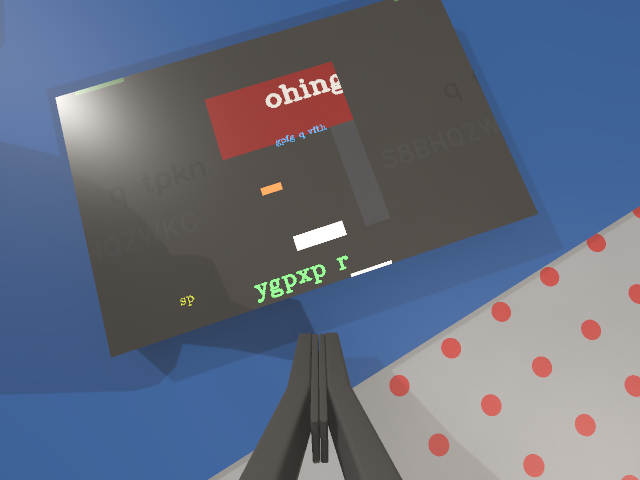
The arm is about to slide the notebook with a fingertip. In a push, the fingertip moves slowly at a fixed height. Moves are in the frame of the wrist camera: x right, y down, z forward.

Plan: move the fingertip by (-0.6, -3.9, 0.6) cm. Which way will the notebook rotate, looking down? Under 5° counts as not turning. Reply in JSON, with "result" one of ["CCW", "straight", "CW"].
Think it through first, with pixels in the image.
The push goes from (319, 352) to (300, 233).
In the image, it goes mostly up.
The center of mass is at (290, 161).
The push's line passes through the center of mass.
Pushing up, through the center of mass, slides it with almost no turn.
Answer: {"result": "straight"}

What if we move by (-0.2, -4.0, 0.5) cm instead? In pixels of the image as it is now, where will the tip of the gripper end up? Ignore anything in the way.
(313, 231)

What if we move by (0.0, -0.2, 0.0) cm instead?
(319, 346)

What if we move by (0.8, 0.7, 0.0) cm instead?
(342, 373)

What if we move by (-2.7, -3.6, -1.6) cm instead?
(219, 244)
